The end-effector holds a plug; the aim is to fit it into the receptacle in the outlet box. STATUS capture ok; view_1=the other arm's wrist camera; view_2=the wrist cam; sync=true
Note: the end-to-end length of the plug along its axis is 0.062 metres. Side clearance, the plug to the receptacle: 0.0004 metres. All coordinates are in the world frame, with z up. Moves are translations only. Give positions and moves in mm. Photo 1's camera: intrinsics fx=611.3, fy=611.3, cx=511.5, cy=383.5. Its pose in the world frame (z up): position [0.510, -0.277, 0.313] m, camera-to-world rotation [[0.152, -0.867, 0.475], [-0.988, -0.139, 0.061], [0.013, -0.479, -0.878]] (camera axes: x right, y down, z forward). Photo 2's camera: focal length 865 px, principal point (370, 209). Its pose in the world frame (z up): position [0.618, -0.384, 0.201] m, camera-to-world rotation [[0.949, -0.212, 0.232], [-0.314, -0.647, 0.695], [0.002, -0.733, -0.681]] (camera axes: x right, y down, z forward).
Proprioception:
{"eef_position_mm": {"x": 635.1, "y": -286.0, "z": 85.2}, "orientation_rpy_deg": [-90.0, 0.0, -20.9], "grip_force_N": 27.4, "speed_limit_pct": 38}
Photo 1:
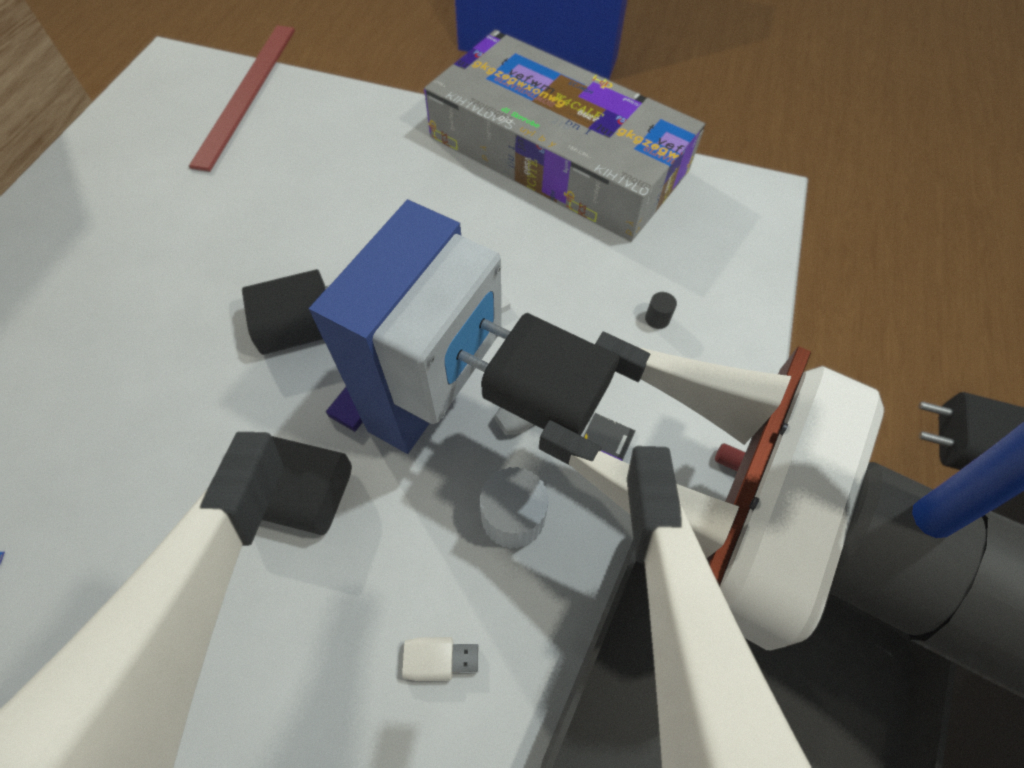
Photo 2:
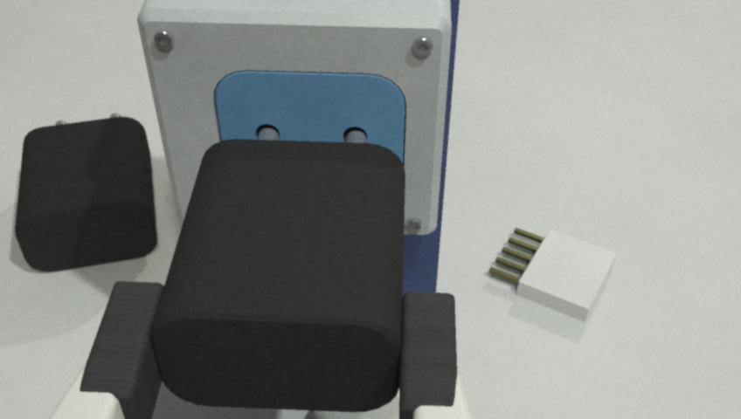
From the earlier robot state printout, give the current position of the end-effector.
{"x": 635.1, "y": -286.0, "z": 85.2}
